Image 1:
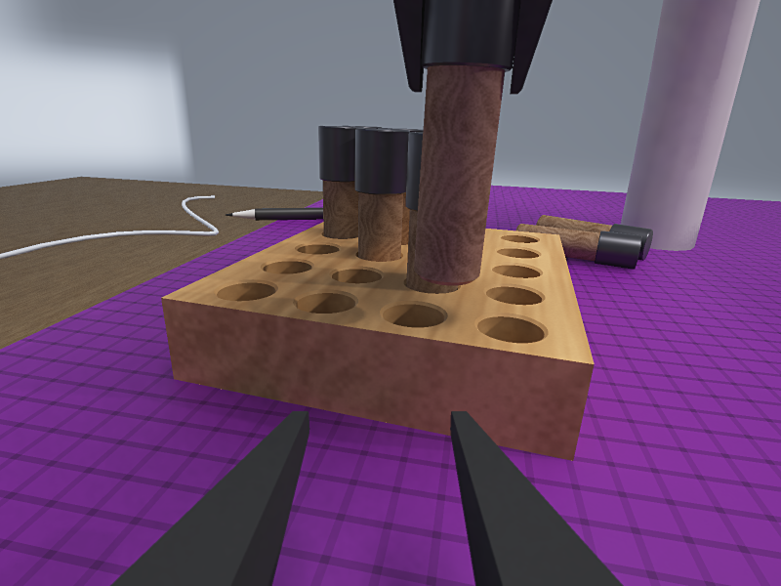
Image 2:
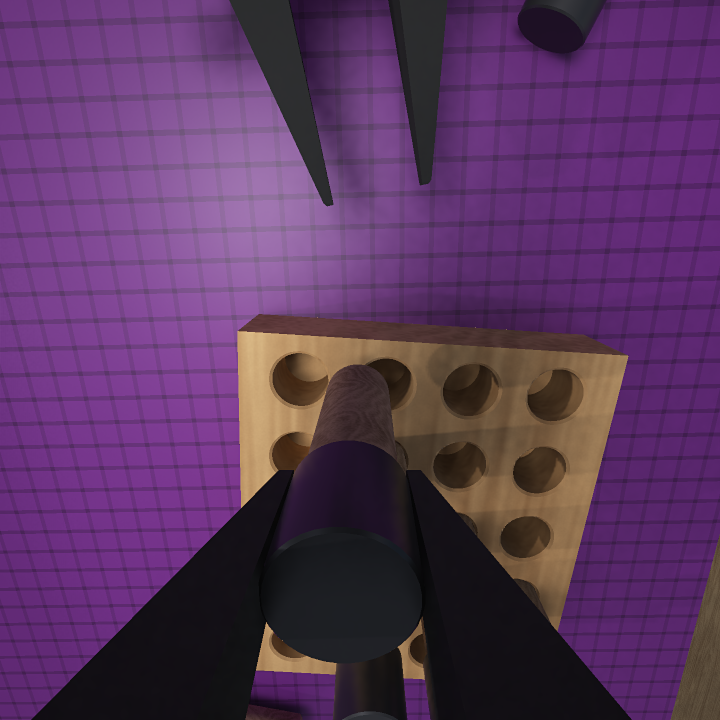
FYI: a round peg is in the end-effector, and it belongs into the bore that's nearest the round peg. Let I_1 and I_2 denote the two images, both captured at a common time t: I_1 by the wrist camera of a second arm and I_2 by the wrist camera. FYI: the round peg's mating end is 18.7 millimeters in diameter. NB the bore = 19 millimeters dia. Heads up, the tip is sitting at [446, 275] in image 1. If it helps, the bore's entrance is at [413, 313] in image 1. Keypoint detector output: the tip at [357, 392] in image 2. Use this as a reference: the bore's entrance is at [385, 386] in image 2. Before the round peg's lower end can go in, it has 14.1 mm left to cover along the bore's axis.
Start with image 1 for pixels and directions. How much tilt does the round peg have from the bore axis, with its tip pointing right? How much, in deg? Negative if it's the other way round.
-1

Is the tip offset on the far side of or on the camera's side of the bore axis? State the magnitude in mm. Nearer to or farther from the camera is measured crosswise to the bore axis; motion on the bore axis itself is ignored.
camera's side, 4 mm

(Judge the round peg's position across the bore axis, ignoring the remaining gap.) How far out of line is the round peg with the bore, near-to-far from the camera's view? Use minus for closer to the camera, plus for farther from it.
-4 mm

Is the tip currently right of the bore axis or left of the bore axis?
right

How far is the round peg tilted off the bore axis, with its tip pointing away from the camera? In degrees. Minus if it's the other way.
1

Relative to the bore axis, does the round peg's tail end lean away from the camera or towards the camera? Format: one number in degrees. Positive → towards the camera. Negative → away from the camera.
1
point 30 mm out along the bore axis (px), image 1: [418, 215]
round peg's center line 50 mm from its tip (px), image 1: [464, 83]
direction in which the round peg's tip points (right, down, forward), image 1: [-0.04, 0.93, 0.37]
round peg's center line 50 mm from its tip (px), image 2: [350, 483]
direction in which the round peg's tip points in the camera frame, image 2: [0.02, -0.27, 0.96]
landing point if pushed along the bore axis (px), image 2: [358, 377]
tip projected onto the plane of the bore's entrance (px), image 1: [442, 320]

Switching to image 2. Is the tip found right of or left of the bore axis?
left
